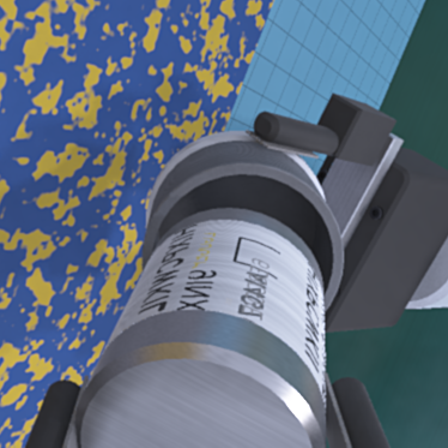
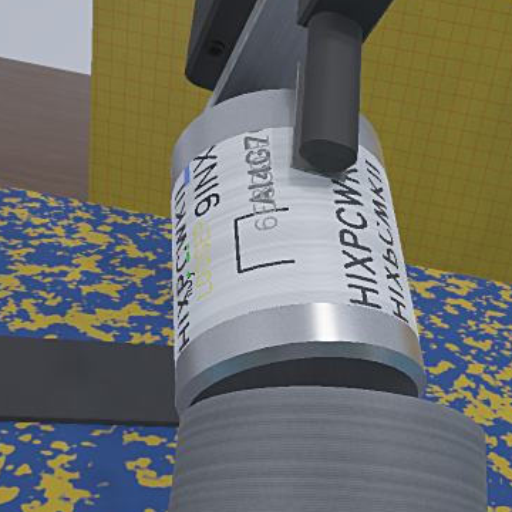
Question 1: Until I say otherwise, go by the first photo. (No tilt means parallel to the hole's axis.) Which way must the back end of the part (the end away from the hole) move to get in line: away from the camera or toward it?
Toward it
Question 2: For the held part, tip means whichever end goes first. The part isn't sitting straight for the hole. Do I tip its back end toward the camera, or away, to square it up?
Toward
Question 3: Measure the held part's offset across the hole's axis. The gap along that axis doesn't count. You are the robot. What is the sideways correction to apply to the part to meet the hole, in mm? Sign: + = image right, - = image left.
+3.2 mm
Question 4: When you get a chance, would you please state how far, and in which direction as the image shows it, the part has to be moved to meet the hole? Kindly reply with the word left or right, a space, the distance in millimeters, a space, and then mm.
right 3.2 mm
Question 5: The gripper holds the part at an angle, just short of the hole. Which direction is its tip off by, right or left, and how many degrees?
Right, 10 degrees
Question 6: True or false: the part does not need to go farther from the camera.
True
